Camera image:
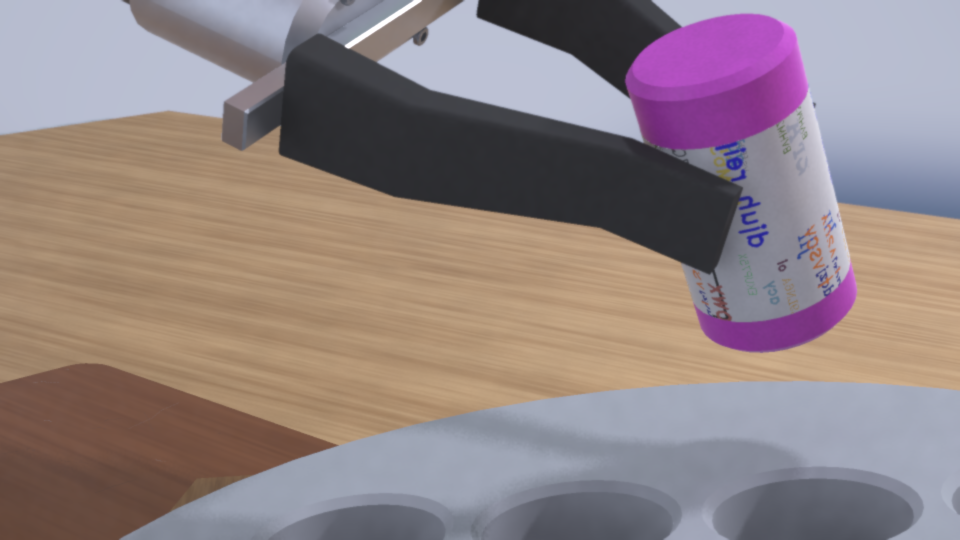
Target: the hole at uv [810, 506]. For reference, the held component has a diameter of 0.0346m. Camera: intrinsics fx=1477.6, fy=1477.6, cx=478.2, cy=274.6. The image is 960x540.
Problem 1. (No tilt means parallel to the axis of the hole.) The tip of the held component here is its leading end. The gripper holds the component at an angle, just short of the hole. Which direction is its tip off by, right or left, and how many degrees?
Right, 9 degrees
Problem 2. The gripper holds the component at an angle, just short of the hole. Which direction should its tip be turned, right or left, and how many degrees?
Left, 9 degrees
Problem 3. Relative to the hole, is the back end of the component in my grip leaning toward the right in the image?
No
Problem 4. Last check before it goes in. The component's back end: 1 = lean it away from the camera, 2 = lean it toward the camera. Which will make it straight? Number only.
1
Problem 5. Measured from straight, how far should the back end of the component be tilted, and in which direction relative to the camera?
18°, away from the camera
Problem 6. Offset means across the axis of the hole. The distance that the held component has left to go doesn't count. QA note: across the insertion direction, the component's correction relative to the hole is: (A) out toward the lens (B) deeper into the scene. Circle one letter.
A
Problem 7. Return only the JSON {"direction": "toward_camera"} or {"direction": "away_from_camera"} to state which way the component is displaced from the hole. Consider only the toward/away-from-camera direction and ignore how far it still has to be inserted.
{"direction": "away_from_camera"}
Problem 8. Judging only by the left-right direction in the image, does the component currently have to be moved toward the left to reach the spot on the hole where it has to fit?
No
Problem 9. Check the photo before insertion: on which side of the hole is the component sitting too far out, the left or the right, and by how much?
The left, 3.8 mm
